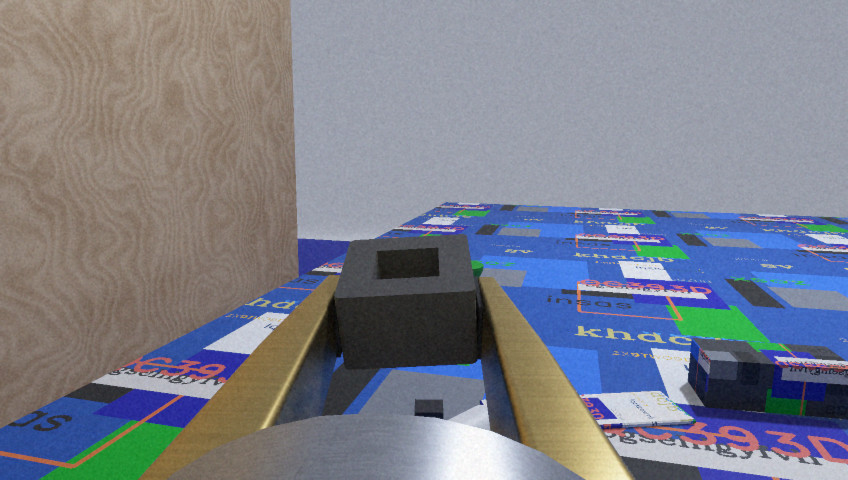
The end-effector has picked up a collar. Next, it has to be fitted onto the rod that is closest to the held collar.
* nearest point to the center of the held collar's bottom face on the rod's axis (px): (429, 330)
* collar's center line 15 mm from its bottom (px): (408, 281)
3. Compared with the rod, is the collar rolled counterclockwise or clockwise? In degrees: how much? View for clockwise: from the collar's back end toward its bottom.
0°
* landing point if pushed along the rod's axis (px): (411, 405)
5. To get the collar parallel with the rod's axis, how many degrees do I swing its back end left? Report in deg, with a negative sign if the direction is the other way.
-4
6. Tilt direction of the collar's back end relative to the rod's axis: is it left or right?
left
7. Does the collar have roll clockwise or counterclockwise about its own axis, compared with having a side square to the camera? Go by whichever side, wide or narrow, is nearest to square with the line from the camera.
clockwise
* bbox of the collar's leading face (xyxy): [343, 297, 478, 371]
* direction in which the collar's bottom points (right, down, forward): [0.06, 0.91, 0.41]
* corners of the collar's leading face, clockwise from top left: (358, 302), (468, 297), (478, 364), (343, 371)
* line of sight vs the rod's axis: 64°
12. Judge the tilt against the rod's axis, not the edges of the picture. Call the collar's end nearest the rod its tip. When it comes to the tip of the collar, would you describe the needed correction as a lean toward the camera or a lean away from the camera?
Toward
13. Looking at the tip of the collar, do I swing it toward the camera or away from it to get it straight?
Toward
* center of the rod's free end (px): (428, 405)
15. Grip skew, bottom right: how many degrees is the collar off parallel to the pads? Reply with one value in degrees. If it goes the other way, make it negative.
4
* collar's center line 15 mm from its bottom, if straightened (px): (412, 276)
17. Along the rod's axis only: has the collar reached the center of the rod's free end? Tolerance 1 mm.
no
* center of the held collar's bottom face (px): (412, 330)
